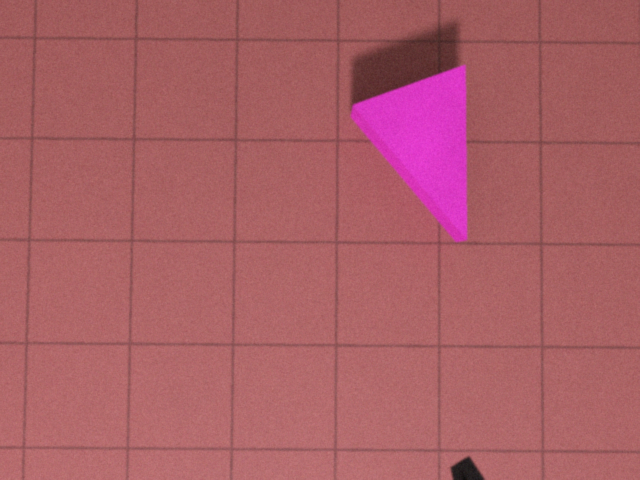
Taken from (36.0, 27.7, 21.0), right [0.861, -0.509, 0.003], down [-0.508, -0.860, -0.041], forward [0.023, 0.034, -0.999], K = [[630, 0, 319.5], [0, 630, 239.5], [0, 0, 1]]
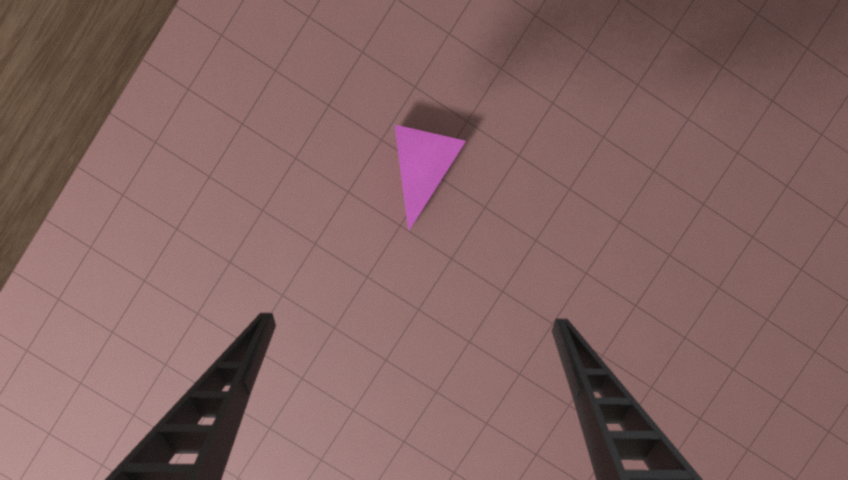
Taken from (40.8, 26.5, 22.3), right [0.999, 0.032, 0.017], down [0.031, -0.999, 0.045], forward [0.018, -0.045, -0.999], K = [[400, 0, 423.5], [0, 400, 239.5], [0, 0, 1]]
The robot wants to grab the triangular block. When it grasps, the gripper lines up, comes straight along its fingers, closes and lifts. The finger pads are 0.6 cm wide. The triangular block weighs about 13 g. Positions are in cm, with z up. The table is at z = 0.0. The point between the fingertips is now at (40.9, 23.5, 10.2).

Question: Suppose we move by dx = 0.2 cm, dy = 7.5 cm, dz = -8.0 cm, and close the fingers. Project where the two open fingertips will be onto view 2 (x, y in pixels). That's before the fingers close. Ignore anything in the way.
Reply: (337, 130) and (508, 135)

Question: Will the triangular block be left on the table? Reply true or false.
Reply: true

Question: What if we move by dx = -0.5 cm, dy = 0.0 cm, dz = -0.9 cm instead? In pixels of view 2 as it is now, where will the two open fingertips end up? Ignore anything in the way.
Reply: (270, 311) and (529, 317)

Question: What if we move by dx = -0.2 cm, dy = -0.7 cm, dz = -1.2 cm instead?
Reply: (280, 331) and (533, 336)

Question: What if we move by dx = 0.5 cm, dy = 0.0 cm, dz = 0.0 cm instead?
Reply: (291, 319) and (569, 325)

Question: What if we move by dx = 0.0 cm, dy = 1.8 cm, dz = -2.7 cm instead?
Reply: (301, 253) and (530, 259)
